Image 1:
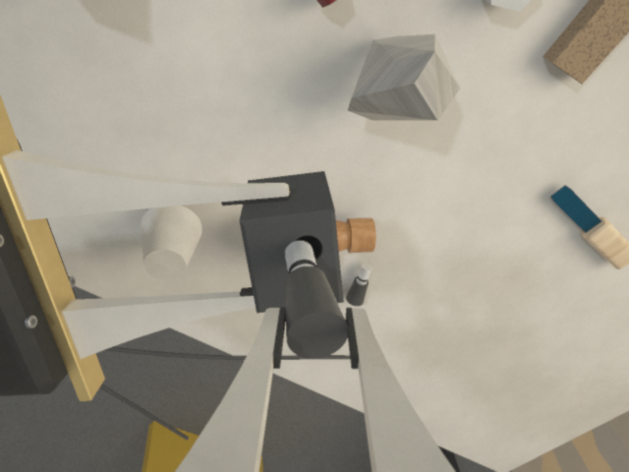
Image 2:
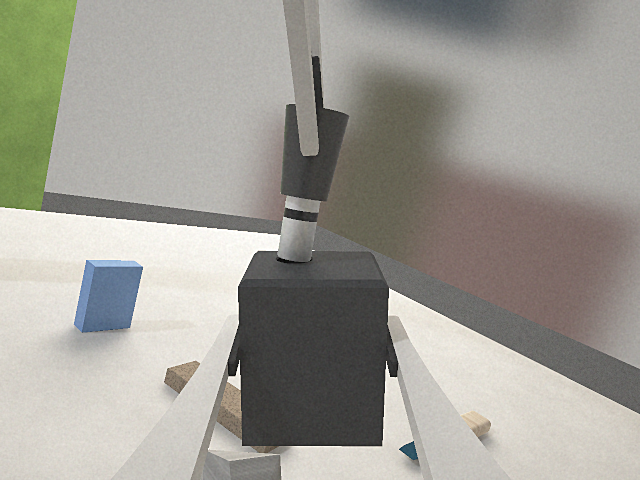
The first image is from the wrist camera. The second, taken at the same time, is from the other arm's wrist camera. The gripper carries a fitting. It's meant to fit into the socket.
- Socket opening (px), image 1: (307, 249)
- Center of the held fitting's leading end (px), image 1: (298, 251)
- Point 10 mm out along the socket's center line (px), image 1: (308, 263)
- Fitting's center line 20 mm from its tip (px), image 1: (307, 289)
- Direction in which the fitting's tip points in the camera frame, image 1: [-0.16, -0.54, 0.83]
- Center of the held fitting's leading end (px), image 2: (293, 258)
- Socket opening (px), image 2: (294, 258)
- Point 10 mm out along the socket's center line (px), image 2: (294, 223)
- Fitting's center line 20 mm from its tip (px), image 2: (305, 185)
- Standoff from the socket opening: 1 mm
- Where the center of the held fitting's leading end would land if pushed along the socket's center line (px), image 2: (293, 261)
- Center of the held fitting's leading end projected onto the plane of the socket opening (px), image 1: (298, 250)

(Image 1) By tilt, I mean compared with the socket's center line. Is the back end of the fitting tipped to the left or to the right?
right

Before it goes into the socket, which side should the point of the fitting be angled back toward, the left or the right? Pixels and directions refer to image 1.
It should be angled back toward the right.

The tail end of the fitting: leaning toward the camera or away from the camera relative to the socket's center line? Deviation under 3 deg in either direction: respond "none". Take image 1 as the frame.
Away

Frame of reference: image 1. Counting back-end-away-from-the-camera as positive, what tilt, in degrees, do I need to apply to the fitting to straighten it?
-8.8 degrees

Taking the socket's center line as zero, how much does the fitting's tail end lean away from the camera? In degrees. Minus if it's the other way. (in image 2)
4.5

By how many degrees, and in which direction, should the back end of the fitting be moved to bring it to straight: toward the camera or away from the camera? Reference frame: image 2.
4.5°, toward the camera
